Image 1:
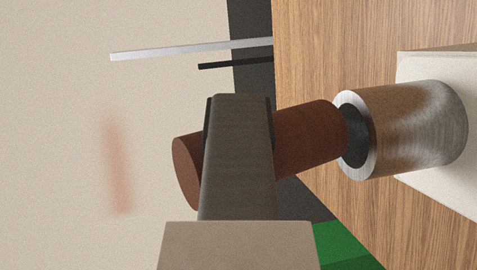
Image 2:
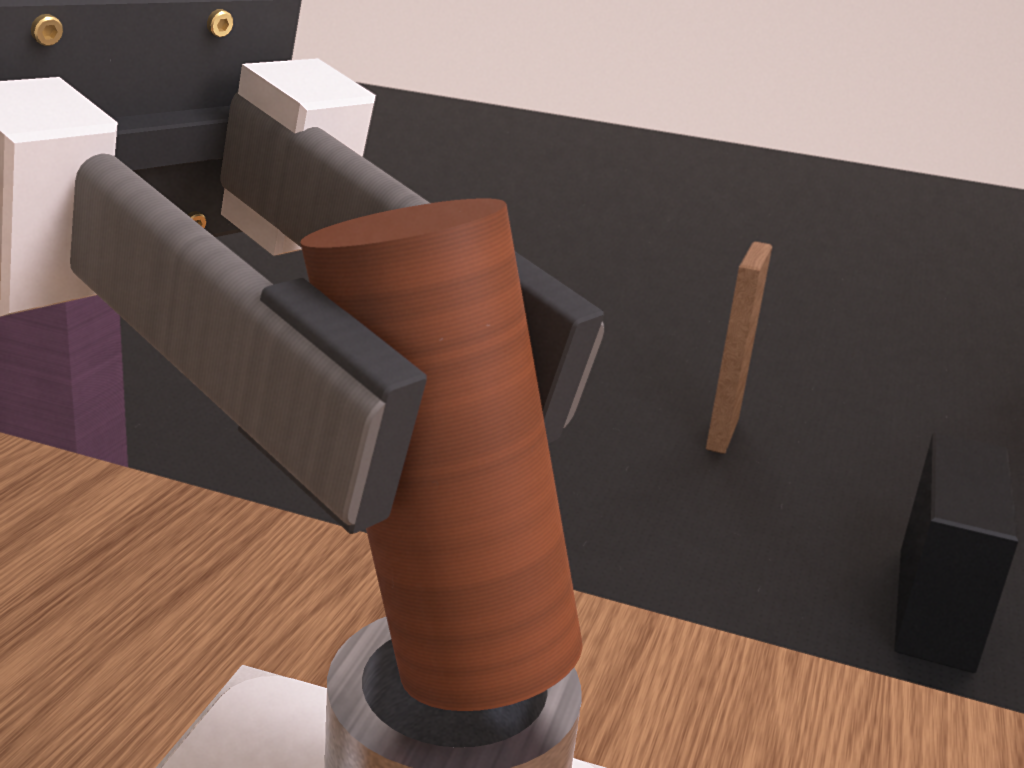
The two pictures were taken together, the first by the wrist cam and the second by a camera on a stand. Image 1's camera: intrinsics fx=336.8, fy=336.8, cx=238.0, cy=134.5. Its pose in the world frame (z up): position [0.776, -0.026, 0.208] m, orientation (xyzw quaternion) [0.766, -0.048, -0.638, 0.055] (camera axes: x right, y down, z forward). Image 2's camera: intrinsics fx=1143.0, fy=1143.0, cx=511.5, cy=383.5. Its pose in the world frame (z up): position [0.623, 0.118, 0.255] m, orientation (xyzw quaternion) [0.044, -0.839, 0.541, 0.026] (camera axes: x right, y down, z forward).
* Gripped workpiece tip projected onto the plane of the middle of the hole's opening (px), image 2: (486, 702)
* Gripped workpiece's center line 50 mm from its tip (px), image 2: (433, 367)
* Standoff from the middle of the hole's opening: 9 mm
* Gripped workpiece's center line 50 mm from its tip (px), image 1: (235, 158)
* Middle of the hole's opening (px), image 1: (349, 135)
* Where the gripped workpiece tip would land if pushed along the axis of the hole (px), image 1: (342, 126)
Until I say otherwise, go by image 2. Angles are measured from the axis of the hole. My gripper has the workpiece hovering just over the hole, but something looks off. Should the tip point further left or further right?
Further left.
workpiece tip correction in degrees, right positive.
-15
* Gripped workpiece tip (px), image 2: (491, 656)
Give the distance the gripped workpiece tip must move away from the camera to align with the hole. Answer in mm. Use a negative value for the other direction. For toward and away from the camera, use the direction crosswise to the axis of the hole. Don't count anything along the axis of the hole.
5
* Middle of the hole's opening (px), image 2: (455, 681)
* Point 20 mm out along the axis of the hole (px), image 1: (310, 142)
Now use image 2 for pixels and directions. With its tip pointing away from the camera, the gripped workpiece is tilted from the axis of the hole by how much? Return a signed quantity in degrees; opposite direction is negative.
-7
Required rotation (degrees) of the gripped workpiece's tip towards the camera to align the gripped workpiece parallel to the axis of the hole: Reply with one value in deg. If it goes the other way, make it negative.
-7
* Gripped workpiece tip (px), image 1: (325, 129)
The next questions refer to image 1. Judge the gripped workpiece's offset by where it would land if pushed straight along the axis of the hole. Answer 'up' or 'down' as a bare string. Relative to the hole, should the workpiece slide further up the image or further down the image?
down
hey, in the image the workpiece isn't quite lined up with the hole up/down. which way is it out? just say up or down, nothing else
up
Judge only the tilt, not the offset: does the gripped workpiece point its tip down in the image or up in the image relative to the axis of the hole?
Up
